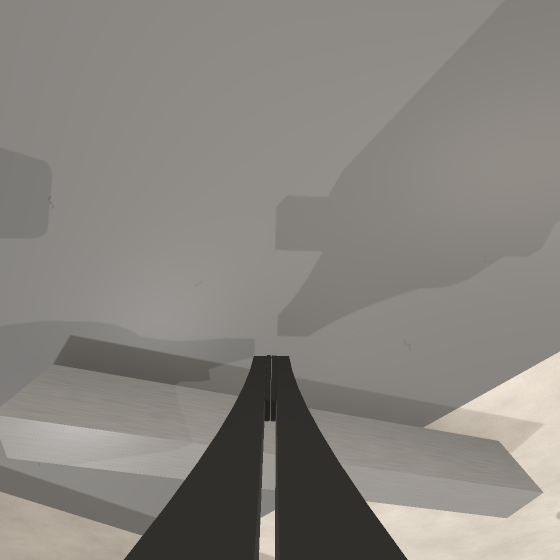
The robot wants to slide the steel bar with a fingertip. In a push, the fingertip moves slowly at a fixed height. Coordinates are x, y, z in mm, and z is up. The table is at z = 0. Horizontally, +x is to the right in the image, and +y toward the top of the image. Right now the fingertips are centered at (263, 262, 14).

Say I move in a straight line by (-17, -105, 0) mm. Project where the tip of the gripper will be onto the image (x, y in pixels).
(247, 490)

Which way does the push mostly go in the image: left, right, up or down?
down

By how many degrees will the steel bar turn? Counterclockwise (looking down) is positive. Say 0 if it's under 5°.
30

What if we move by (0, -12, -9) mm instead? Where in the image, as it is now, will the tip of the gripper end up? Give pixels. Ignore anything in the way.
(272, 369)
